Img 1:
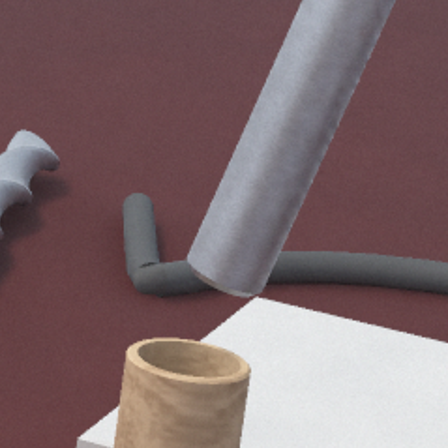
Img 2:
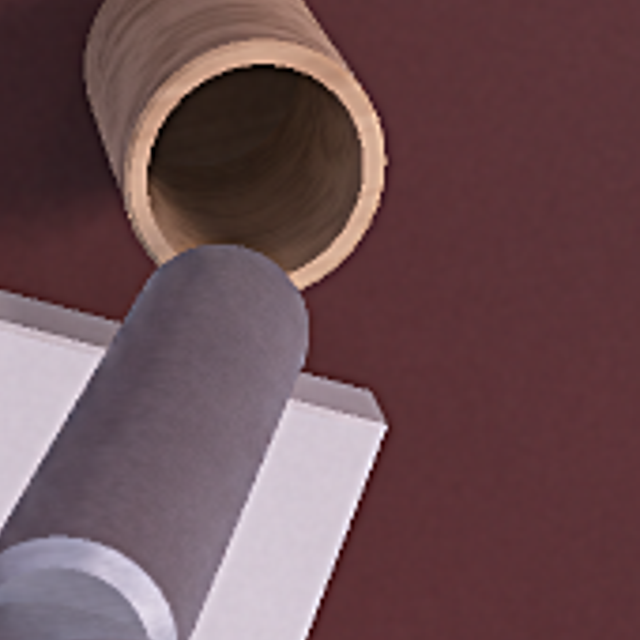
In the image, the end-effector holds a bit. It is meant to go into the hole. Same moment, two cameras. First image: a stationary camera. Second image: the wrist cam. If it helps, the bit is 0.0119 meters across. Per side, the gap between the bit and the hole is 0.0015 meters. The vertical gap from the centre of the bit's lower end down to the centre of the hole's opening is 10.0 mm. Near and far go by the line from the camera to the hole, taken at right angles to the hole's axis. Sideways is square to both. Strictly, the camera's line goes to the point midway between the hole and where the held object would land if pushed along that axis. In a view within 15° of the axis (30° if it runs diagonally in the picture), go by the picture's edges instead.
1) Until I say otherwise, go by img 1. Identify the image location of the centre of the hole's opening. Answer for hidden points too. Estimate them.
[189, 358]

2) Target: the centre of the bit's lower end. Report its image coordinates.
[221, 281]

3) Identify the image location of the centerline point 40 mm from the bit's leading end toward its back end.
[332, 35]

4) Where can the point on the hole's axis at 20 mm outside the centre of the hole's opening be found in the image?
[207, 226]

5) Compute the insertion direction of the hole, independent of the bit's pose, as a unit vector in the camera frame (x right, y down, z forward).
[-0.11, 0.97, 0.21]

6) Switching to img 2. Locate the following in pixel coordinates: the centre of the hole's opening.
[255, 175]

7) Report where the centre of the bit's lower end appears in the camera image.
[223, 326]

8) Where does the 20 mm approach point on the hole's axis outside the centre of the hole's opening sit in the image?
[295, 257]

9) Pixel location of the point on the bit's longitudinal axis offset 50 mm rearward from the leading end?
[83, 606]

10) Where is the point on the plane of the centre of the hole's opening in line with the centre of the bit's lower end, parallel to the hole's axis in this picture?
[205, 283]

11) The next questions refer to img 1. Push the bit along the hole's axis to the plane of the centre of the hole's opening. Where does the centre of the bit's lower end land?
[212, 345]

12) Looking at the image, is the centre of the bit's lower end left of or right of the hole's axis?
Right

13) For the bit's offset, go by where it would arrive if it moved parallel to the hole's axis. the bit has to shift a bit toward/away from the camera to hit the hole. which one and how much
toward, 8 mm

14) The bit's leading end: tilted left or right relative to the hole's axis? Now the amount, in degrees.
Left, 15 degrees

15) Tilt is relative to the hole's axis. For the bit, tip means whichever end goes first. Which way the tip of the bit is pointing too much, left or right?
It points too much to the left.

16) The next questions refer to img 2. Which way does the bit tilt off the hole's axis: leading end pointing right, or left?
Right

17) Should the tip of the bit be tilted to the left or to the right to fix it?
The tip should be tilted to the left.
